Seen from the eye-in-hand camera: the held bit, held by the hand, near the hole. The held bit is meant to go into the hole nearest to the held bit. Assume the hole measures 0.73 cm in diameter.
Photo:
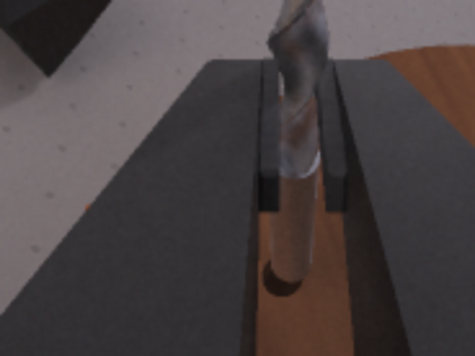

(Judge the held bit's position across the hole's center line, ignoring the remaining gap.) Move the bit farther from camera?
Yes
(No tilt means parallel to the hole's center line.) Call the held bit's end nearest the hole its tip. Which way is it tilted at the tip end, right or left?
left
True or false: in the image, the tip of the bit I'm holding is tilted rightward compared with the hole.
False
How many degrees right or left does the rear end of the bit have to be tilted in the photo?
5.1° left.
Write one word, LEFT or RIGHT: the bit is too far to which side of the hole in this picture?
RIGHT
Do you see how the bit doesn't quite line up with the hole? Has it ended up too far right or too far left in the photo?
It's ended up too far right.
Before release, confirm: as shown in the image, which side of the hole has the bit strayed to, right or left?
Right
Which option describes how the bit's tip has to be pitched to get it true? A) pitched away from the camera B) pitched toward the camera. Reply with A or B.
A
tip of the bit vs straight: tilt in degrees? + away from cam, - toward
-3.2°
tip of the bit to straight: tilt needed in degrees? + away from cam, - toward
+3.2°
